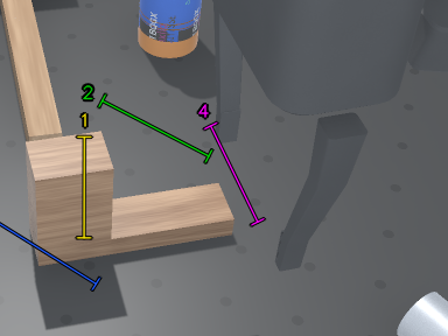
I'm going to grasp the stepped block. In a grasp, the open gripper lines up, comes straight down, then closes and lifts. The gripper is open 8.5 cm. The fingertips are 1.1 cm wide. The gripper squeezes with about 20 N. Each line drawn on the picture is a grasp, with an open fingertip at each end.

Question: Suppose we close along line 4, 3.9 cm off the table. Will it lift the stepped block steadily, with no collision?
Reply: No
